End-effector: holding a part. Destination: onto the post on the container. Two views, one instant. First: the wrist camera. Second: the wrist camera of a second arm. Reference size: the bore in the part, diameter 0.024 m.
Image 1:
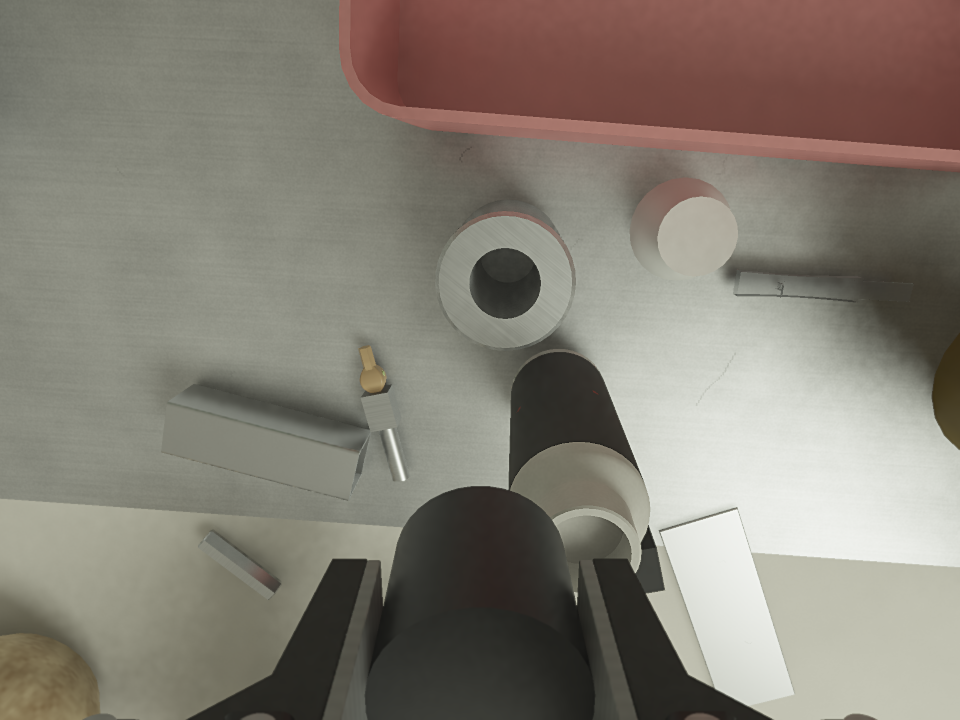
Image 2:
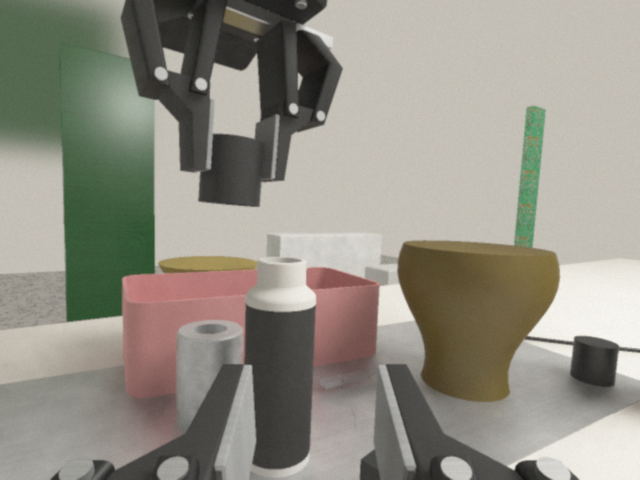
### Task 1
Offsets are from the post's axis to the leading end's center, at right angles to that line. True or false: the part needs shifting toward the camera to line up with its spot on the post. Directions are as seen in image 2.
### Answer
True
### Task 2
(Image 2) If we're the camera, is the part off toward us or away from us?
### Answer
away from us
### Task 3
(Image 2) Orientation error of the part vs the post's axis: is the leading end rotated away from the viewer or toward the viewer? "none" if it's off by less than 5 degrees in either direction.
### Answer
none
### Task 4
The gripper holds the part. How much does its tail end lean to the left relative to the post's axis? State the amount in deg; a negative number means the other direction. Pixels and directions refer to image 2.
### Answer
-3
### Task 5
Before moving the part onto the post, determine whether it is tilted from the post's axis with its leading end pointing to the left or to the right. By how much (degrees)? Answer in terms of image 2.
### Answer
left, 3 degrees
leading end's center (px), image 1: (480, 560)
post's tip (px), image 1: (586, 555)
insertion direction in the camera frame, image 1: [0.06, -0.30, 0.95]
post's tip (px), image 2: (282, 259)
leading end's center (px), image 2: (229, 204)
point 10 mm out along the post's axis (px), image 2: (282, 238)
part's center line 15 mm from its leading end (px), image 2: (231, 172)
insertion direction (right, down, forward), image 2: [-0.04, 0.99, 0.10]
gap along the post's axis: 2.51 cm
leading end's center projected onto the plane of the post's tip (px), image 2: (228, 257)
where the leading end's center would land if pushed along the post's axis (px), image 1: (486, 487)
